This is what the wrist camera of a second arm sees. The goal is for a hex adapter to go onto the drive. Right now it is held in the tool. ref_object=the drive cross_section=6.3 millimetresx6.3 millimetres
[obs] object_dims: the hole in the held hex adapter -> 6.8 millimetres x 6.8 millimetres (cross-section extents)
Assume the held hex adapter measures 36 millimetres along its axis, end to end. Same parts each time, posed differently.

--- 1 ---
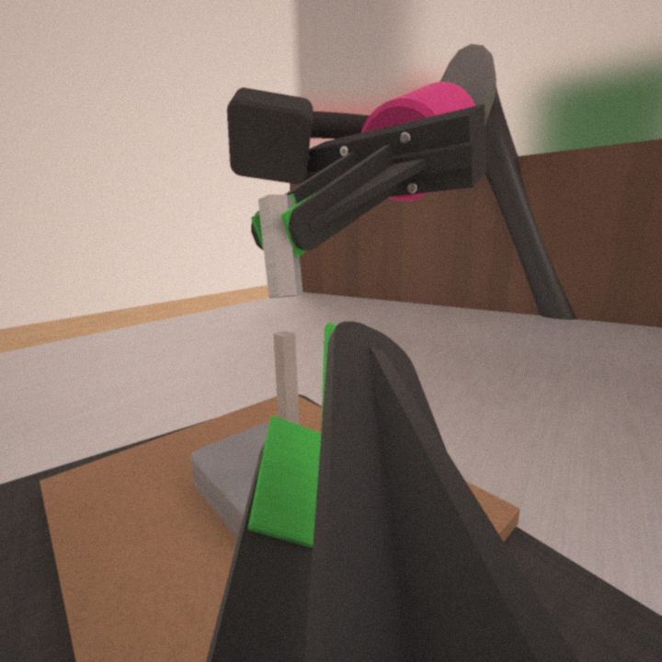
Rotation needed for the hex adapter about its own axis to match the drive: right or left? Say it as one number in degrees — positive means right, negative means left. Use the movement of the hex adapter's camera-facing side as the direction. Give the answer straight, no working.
-2.6
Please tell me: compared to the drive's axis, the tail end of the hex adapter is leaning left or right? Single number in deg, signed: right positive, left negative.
-3.2
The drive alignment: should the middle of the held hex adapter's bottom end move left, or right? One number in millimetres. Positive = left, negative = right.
1.4
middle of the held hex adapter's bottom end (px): (286, 296)
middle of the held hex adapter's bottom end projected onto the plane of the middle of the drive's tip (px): (287, 334)
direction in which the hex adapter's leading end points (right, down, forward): [0.09, 0.99, 0.10]

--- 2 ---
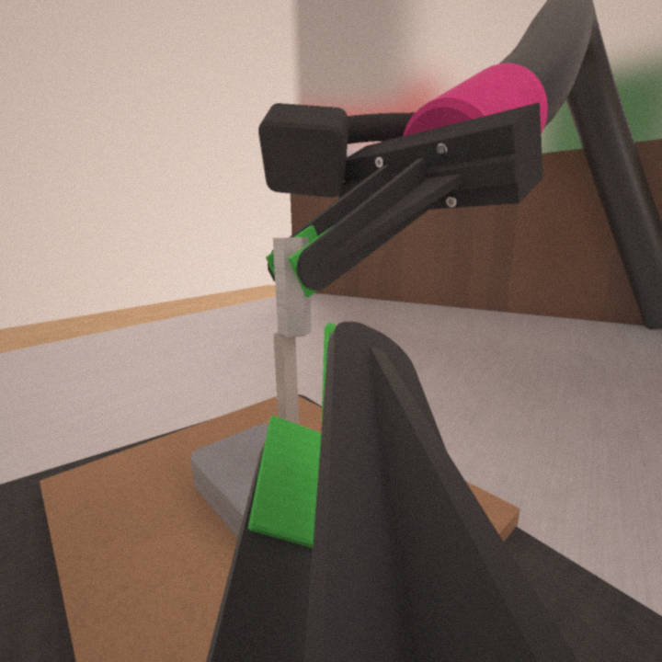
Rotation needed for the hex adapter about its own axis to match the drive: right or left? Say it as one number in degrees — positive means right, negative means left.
0.0
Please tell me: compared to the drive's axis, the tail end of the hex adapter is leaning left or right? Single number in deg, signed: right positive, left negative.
0.0
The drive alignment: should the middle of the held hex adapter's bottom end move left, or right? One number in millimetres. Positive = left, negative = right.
4.0
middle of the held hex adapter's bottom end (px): (294, 333)
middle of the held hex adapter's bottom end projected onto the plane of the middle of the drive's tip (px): (294, 333)
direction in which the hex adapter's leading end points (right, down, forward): [0.01, 0.97, 0.26]

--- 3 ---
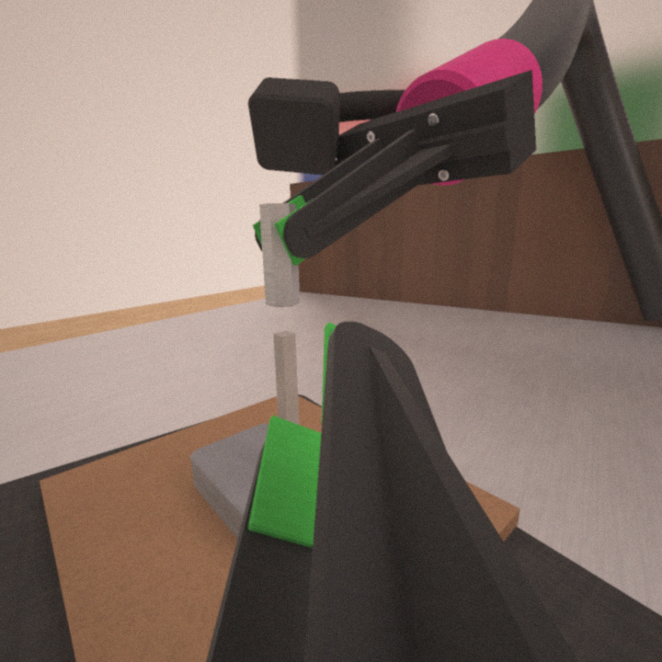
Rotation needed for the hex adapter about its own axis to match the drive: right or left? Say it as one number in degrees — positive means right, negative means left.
0.0
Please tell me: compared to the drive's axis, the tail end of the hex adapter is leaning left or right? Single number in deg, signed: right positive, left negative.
0.0
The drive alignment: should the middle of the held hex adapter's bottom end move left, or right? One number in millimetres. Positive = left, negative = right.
0.0
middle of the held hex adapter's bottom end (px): (282, 304)
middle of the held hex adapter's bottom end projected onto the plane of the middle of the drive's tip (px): (284, 333)
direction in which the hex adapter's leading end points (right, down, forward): [0.01, 0.97, 0.26]

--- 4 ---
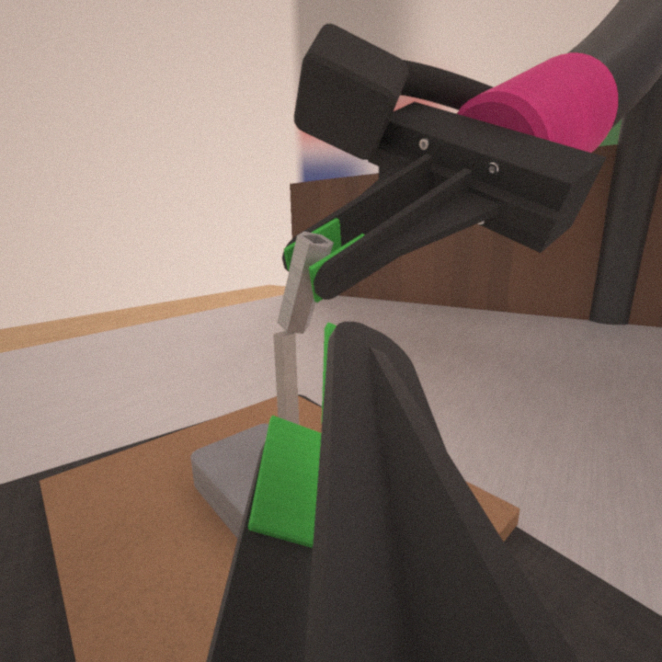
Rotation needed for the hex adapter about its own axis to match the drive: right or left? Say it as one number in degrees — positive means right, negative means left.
-2.6
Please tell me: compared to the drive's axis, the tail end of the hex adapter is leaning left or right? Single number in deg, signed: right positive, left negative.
14.0
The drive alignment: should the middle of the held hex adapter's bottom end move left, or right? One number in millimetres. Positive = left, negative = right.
3.6
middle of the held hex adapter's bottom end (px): (293, 325)
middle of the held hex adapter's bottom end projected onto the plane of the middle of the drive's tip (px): (293, 331)
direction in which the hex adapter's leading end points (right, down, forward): [-0.27, 0.81, 0.52]

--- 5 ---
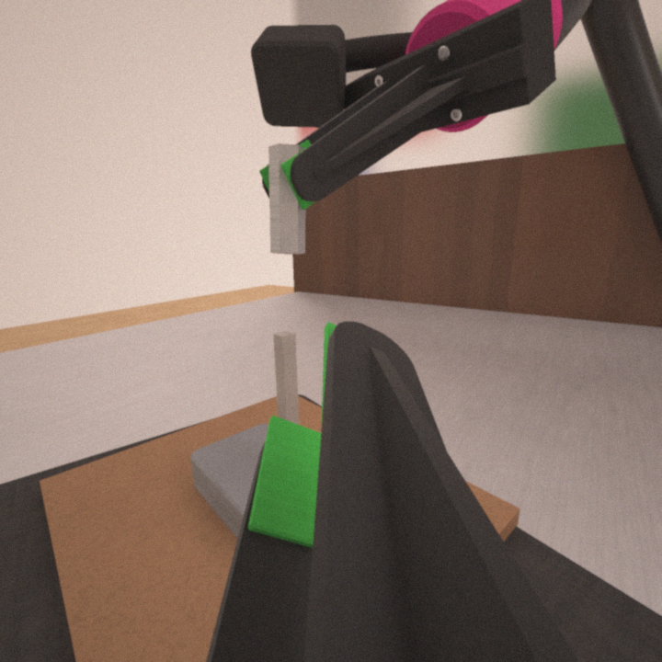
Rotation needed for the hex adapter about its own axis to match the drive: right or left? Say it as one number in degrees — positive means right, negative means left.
2.2
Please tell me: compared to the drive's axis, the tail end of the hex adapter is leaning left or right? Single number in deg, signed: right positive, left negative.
2.3
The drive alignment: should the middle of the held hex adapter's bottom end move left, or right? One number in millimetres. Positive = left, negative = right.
2.8
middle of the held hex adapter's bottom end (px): (287, 253)
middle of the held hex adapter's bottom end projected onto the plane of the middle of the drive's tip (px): (291, 331)
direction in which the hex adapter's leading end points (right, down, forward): [-0.03, 0.97, 0.26]

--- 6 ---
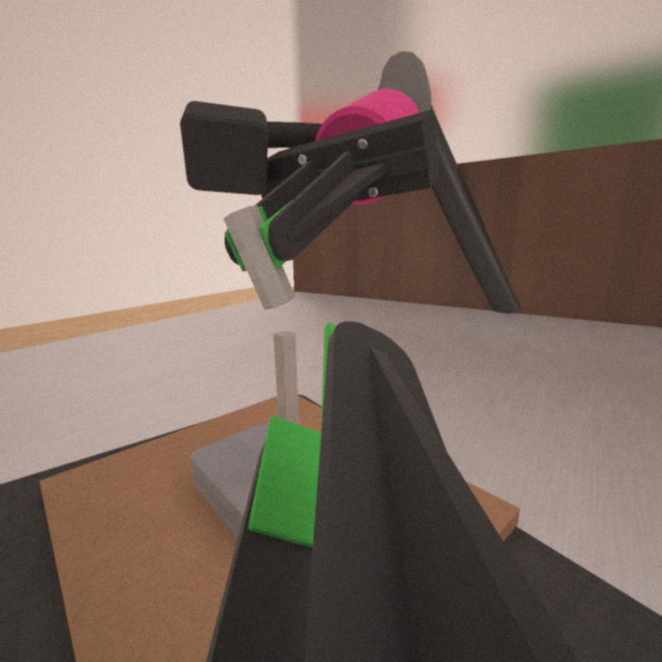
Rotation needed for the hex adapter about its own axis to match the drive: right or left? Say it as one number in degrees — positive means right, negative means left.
0.3
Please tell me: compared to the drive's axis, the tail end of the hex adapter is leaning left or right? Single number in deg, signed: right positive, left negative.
-20.6
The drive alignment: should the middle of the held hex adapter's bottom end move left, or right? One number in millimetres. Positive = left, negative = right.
-1.0
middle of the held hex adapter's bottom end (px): (280, 303)
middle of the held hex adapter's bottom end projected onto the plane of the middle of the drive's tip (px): (281, 332)
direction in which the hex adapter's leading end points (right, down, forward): [0.37, 0.90, 0.25]

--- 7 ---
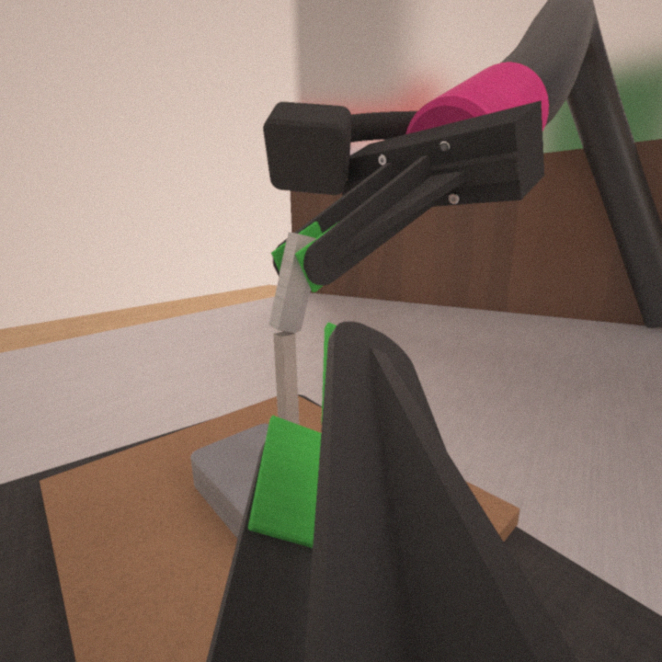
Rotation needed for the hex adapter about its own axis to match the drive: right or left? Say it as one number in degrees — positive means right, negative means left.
0.0
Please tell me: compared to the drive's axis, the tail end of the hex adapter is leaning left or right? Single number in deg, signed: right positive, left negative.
14.8
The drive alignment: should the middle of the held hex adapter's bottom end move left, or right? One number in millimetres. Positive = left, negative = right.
0.4
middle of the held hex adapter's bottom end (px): (285, 328)
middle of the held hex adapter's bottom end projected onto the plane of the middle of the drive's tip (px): (285, 332)
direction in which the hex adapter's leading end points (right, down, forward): [-0.24, 0.95, 0.21]

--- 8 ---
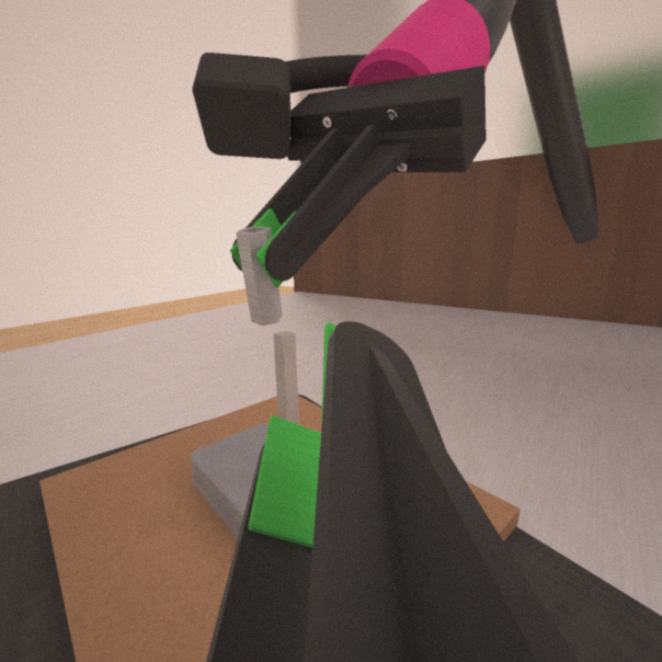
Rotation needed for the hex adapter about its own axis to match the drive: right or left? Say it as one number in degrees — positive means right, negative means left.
-9.3
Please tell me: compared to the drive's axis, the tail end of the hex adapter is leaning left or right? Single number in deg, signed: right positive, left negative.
-4.4
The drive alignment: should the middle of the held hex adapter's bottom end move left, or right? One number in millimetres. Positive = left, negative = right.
-6.3
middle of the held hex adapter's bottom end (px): (267, 319)
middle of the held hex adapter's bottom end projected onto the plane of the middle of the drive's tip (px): (267, 328)
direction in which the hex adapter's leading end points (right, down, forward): [0.06, 0.88, 0.46]
